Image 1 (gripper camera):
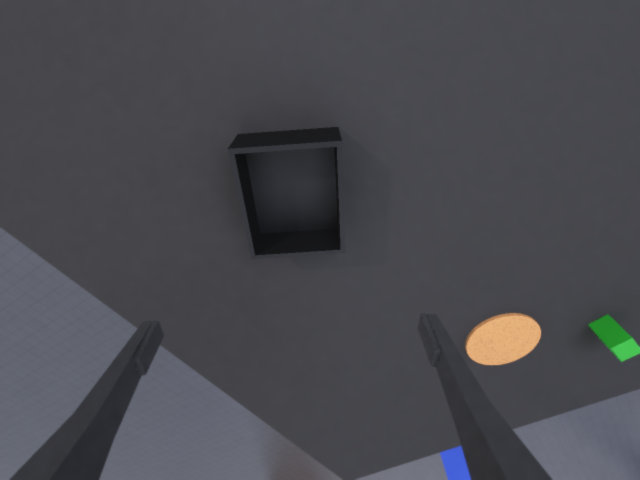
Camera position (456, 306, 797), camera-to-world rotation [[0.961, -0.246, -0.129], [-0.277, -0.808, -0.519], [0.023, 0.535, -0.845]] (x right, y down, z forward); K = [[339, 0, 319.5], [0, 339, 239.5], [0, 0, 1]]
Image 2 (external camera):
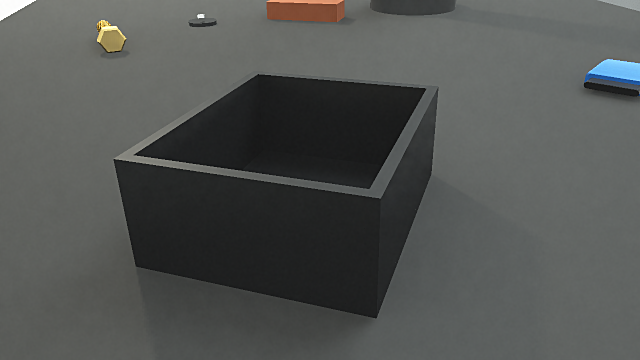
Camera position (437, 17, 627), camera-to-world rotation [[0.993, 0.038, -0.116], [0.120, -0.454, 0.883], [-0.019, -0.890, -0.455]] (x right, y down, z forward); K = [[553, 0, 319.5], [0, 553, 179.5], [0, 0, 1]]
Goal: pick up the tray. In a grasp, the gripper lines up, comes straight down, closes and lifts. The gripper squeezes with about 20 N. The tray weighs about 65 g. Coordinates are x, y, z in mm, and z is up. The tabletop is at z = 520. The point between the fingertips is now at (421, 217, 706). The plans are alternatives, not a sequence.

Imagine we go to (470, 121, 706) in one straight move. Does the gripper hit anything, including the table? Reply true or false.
false

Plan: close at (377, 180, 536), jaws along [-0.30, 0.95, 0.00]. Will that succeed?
No.

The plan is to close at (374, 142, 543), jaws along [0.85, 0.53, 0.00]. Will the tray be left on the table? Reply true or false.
false

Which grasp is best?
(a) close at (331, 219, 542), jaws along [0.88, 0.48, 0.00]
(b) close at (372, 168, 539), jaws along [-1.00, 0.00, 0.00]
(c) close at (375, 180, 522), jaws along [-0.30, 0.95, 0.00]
(b)

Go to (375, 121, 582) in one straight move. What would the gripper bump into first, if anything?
Nothing

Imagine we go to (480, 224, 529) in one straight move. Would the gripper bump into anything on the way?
Yes.

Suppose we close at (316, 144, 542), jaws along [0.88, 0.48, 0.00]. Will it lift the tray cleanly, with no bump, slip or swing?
No

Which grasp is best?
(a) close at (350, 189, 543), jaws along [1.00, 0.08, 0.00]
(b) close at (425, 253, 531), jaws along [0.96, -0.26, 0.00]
(a)

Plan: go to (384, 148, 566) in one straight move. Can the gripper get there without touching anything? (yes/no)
yes
